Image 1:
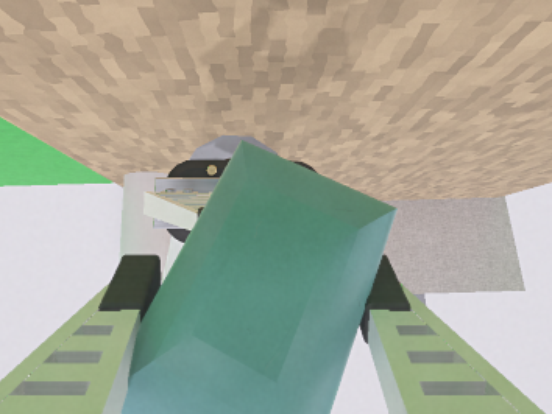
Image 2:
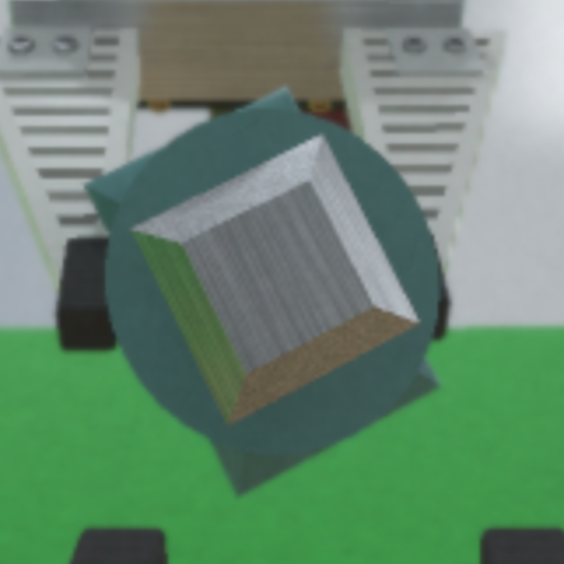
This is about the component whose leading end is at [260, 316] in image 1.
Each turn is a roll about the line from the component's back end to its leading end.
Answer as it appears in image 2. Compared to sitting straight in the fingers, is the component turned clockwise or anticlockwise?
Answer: anticlockwise
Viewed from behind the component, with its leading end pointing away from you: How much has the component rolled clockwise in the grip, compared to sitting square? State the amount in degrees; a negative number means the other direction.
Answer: 25.7
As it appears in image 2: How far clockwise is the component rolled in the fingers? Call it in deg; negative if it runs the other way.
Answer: -25.7
